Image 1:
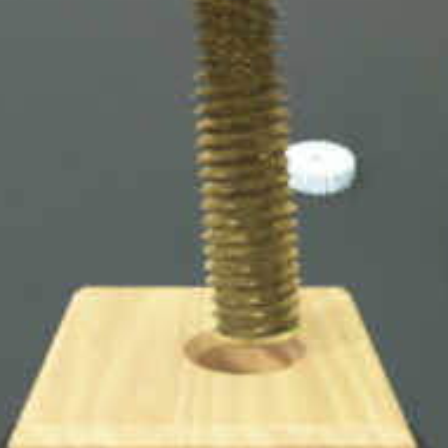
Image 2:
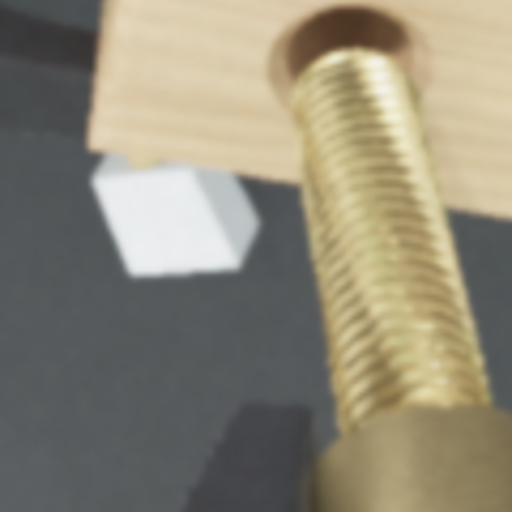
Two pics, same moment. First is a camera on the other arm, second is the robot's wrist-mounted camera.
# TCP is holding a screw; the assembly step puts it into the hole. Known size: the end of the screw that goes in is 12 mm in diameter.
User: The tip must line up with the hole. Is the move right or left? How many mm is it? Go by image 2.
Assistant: Left, 0.1 mm

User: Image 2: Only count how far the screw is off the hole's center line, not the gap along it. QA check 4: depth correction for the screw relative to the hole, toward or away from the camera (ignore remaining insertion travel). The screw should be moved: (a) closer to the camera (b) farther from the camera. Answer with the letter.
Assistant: a

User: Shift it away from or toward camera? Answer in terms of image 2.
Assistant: Toward

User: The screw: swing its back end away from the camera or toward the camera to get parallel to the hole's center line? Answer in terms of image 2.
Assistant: Away

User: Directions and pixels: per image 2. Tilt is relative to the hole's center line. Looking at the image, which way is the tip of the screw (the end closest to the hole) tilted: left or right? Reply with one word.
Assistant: left

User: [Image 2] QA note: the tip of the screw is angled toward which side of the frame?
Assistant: Left

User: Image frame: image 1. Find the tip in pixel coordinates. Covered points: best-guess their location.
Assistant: [256, 332]

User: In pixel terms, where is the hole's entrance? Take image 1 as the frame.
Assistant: [244, 349]

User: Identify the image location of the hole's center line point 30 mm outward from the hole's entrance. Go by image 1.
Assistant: [247, 112]

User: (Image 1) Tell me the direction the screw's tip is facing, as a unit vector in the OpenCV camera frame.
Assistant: [0.08, 0.97, 0.25]

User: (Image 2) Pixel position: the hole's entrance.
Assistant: [350, 69]

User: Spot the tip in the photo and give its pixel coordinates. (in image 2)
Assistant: [352, 97]

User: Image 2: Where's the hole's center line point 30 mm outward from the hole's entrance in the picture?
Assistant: [362, 309]

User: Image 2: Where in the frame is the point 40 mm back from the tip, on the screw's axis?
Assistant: [416, 420]

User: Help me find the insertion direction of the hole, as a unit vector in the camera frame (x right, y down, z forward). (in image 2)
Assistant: [-0.07, -0.72, 0.70]

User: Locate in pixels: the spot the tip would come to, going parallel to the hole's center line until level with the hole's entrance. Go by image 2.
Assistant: [351, 82]

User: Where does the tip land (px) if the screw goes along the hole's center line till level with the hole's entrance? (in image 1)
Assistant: [256, 347]
